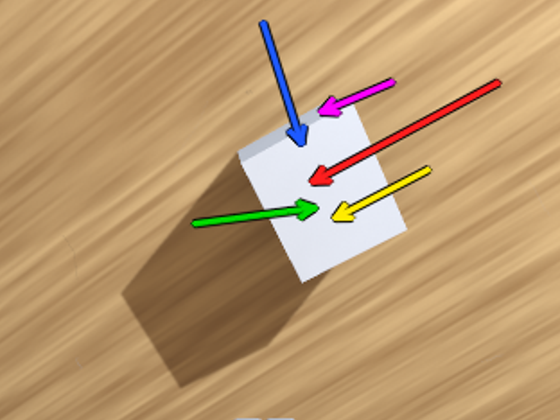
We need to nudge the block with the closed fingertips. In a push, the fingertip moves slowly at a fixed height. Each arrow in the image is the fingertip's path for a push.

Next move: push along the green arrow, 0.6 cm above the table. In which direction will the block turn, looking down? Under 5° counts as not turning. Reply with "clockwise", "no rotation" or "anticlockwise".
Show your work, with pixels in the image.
The push goes from (194, 223) to (314, 208).
In the image, it goes mostly right.
The center of mass is at (317, 188). Projected to the push's height, it's at (312, 182).
The push's line passes below the center of mass.
Pushing right, below the center of mass, turns it counterclockwise.
Answer: anticlockwise
